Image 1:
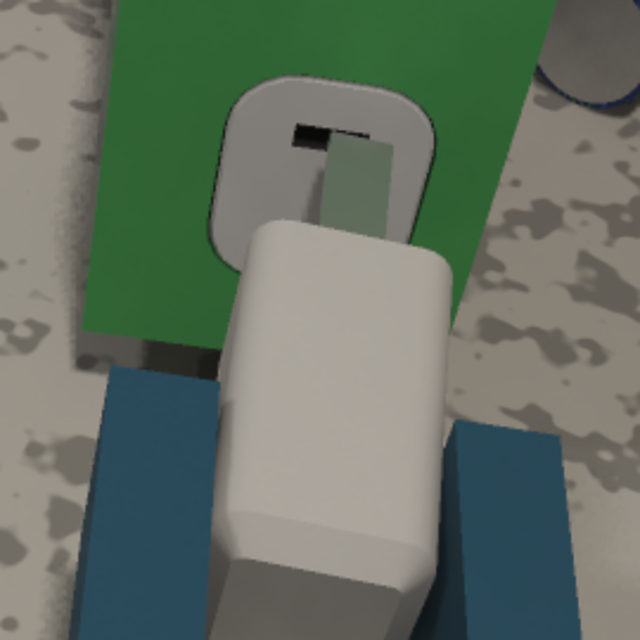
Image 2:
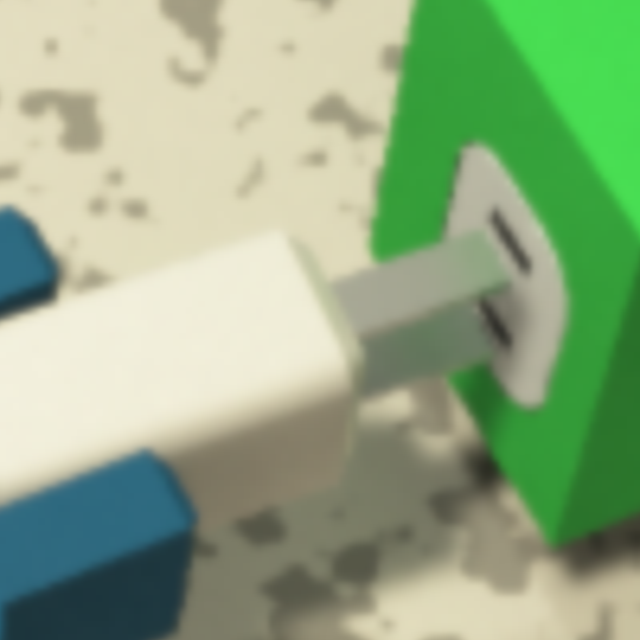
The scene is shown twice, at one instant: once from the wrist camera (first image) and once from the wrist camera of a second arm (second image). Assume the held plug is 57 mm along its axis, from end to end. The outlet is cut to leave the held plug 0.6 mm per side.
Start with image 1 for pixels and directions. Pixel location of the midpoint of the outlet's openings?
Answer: [319, 190]
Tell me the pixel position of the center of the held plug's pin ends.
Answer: [347, 190]
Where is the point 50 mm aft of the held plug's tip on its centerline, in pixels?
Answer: [303, 572]
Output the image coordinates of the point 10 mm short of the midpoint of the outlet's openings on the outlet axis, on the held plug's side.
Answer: [318, 252]
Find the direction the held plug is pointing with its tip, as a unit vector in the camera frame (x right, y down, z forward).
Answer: [0.11, -0.77, 0.62]
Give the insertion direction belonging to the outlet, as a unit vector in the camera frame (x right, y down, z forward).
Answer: [0.03, -0.76, 0.65]
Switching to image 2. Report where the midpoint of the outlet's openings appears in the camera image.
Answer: [500, 280]
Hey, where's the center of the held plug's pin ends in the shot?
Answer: [491, 293]
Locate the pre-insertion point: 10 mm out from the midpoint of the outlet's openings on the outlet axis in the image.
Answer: [411, 315]
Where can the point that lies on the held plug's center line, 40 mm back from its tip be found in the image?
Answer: [109, 427]
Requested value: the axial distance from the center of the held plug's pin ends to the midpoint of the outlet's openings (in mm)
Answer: 2.8 mm
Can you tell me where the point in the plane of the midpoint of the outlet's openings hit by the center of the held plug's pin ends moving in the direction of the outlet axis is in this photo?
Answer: [516, 283]
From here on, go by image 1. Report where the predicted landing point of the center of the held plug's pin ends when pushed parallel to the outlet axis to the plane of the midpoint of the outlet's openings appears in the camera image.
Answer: [347, 173]
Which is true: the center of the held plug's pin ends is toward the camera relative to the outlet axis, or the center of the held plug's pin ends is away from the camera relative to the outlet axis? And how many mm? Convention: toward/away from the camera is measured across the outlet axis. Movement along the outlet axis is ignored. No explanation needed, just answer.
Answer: Toward, 2.1 mm
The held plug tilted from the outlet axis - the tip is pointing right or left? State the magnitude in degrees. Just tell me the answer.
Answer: Right, 4°
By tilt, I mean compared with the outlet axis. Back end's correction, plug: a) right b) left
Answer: a
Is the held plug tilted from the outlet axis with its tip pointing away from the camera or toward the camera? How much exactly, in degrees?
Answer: Toward, 2°
